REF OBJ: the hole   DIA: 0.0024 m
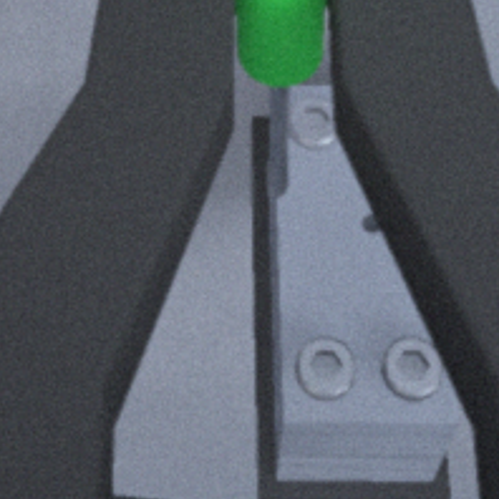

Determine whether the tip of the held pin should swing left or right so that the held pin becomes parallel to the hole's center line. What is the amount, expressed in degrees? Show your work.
Tip at (279, 197)
30 mm back along its center line: (279, 73)
If it were straight, that would be at (288, 73)
The difference has a component of 8.8 px left
At about 10.32 px/mm, that's 8.8 / 10.32 = 0.9 mm
Its tail end leans asin(0.9 / 30) = 2° that way, so its tip points right
Answer: Left, 2°
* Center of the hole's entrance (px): (372, 223)
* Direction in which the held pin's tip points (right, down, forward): [0.05, 0.58, 0.81]
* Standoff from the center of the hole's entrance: 5.4 mm
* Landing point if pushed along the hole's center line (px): (277, 215)
